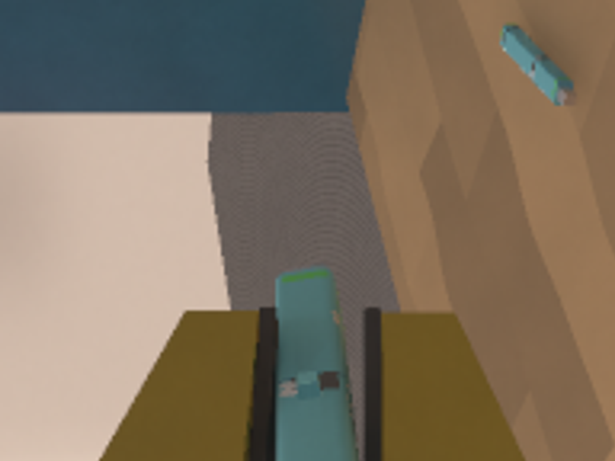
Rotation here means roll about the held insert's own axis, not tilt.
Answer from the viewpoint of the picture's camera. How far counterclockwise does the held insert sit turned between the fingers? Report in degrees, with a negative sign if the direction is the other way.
9
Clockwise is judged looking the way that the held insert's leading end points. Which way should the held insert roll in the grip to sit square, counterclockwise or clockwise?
Clockwise
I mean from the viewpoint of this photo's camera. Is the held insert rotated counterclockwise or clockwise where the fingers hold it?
Counterclockwise
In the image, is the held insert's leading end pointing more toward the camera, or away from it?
Away
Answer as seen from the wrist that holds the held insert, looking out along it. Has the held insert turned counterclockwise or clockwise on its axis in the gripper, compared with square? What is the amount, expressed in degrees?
9° counterclockwise
